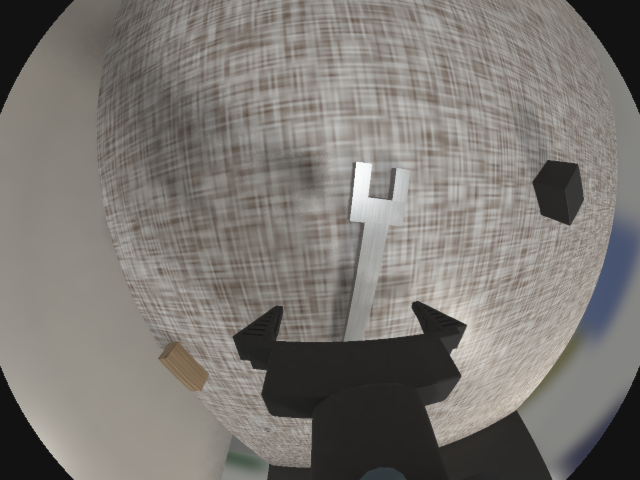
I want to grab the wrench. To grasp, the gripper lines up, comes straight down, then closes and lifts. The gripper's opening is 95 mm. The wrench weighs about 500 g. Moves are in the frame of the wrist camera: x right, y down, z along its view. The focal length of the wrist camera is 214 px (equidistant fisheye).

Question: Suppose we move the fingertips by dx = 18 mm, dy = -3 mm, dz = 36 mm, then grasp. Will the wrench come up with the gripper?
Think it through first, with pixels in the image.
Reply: Open fingertips: (310, 293) and (413, 289)
Their height above the table: 15 mm
Way in: clear.
Between the pads: nothing. They close 3 mm short of it.
Answer: No.

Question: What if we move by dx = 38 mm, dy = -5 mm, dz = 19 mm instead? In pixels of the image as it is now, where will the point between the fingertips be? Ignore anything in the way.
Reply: (393, 293)

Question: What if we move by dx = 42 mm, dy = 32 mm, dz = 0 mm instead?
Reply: (400, 343)

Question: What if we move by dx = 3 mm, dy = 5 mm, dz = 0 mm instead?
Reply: (353, 314)

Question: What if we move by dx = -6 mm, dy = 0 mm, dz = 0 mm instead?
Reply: (341, 309)

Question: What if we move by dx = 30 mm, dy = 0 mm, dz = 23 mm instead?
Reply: (381, 298)

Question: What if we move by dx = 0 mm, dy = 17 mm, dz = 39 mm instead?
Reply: (343, 313)

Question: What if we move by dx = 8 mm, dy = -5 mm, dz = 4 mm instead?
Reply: (360, 300)

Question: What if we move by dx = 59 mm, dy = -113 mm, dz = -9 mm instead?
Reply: (427, 154)
